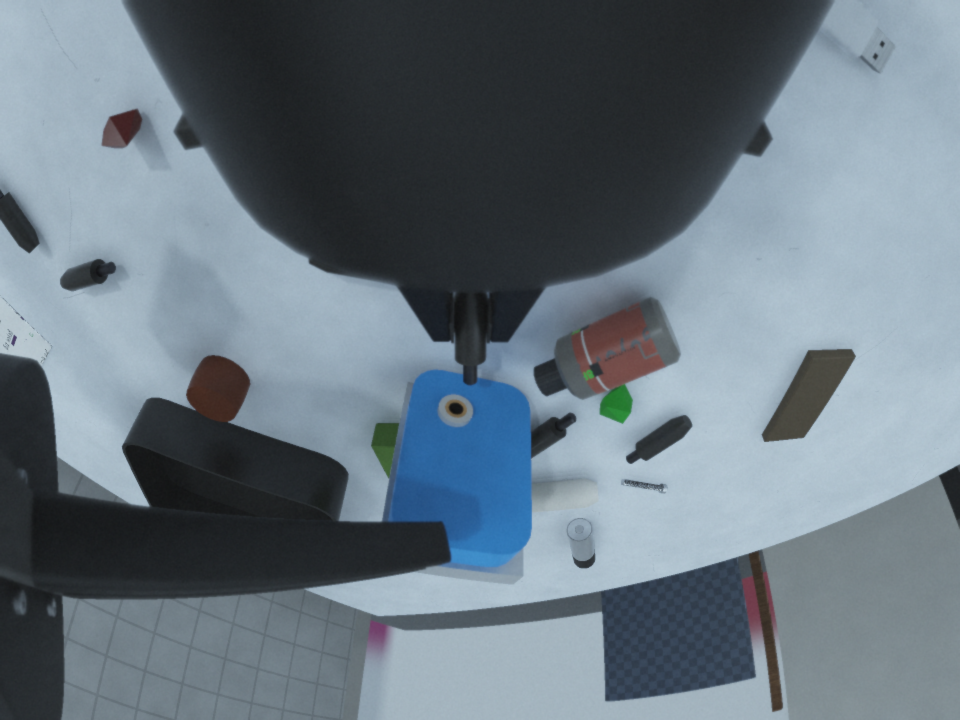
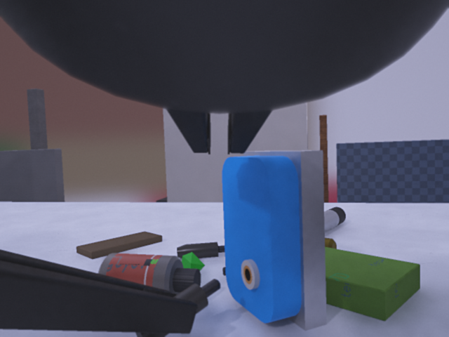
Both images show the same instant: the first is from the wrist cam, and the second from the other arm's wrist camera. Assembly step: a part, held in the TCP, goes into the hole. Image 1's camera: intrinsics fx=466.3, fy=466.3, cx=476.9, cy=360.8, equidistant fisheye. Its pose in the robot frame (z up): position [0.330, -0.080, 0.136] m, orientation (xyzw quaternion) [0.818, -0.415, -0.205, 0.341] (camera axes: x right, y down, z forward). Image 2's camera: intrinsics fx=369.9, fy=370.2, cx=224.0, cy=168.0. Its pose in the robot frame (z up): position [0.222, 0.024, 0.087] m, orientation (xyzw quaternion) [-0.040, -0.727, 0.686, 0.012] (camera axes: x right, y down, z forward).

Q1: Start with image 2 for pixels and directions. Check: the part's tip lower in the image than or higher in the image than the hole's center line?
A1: Lower
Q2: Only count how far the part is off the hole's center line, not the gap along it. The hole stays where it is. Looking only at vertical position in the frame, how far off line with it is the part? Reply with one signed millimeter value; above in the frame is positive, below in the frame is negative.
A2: -1.0 mm
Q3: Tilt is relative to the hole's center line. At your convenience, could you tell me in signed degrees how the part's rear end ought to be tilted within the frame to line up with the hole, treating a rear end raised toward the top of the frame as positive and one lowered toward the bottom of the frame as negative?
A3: +20°
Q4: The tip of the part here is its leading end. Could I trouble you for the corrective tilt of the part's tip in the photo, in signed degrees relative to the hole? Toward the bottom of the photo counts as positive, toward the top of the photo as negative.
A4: +20°
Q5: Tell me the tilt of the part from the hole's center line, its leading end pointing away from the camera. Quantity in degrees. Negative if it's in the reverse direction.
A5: +8
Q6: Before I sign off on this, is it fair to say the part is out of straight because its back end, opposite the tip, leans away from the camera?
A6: No
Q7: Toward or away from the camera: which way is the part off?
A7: Away from the camera
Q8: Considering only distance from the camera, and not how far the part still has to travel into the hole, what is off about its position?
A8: It is too far from the camera
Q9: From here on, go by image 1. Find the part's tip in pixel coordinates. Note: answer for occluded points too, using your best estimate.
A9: x=470, y=382
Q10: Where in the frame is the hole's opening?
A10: x=456, y=408
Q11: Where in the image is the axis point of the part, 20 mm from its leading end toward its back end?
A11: x=470, y=336
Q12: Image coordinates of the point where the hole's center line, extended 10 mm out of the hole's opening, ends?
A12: x=461, y=393
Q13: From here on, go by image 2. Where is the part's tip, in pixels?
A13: x=218, y=283
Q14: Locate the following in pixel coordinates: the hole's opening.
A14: x=247, y=274
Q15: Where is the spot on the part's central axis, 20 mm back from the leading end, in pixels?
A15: x=184, y=305
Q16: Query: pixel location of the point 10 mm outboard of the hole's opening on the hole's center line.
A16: x=229, y=278
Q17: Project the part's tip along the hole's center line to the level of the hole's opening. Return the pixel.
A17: x=245, y=277
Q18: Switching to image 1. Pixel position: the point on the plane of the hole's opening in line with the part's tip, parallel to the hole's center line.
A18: x=461, y=405
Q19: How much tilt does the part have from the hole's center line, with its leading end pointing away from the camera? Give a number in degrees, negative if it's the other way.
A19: -13
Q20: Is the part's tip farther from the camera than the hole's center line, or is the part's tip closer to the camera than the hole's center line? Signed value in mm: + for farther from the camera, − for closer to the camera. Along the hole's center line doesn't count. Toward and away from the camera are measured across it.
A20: +2.2
